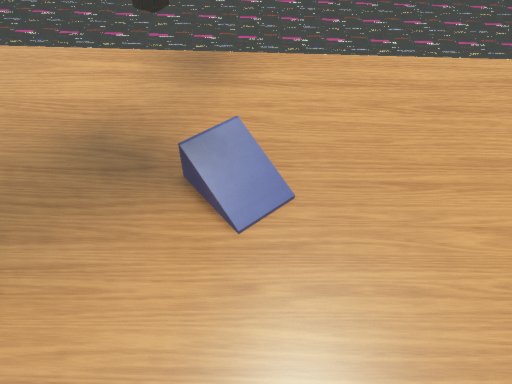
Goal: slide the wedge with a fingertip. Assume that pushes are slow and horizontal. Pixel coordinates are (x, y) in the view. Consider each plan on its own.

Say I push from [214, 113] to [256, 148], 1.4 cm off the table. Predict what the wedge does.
It slides, and turns clockwise by about 50° (seen from above).

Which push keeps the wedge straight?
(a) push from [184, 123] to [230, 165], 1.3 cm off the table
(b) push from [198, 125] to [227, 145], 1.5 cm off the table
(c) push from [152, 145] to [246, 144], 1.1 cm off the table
(a)
